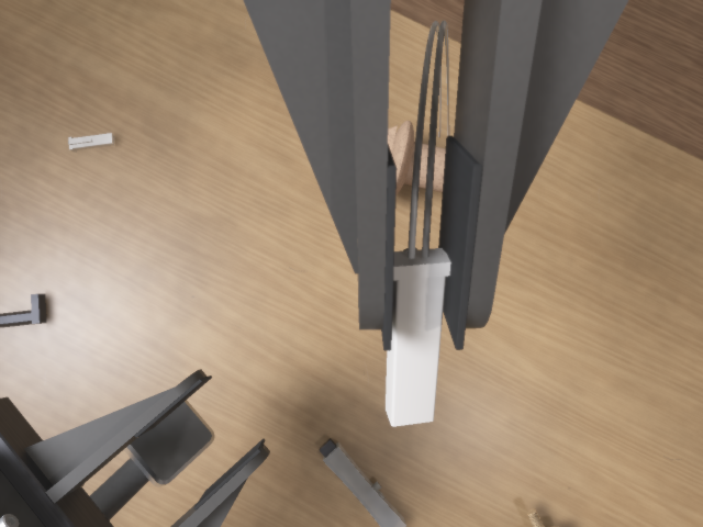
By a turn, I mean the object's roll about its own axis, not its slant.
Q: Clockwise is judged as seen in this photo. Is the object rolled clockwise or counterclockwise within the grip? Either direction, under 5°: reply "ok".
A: counterclockwise

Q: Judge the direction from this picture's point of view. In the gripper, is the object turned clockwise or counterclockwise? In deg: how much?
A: 10° counterclockwise

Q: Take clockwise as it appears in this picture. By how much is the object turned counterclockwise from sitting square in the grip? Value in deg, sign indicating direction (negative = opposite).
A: 10

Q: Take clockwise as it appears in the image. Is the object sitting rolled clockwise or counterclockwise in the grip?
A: counterclockwise
